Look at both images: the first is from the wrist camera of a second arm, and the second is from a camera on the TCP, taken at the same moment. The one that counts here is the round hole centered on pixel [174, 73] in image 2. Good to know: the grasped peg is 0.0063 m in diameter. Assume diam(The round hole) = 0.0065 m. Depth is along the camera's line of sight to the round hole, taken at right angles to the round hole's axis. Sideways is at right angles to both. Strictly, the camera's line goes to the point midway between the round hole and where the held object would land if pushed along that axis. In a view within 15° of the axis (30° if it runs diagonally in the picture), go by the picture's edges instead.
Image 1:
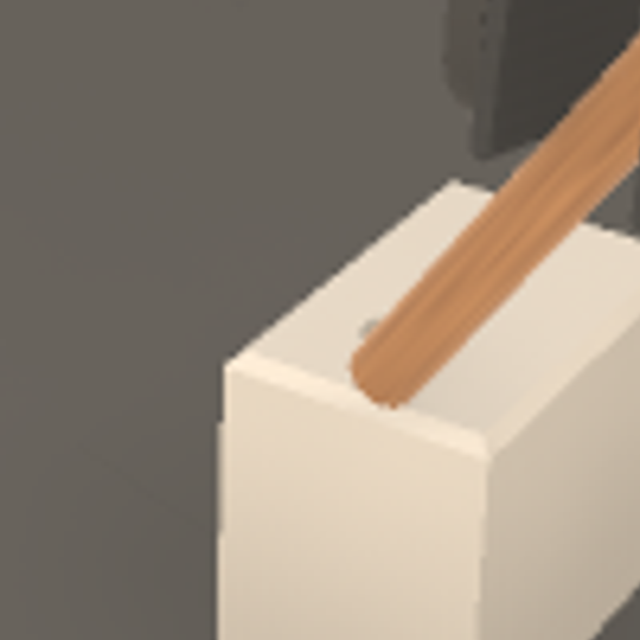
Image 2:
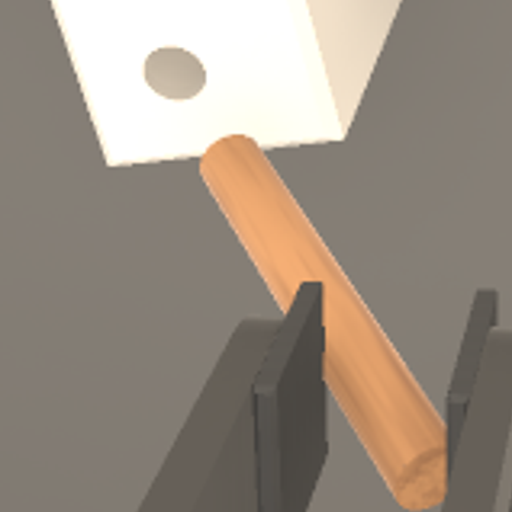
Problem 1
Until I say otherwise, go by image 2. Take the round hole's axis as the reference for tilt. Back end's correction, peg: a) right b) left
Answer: b
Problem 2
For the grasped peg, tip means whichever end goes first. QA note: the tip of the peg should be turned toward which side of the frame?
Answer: Right
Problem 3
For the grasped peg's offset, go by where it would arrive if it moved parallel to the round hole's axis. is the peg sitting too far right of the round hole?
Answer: yes
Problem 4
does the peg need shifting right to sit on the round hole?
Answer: no
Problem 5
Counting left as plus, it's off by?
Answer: -9.2 mm
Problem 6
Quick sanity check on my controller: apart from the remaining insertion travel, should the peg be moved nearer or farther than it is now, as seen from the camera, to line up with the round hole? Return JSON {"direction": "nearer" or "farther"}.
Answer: {"direction": "nearer"}
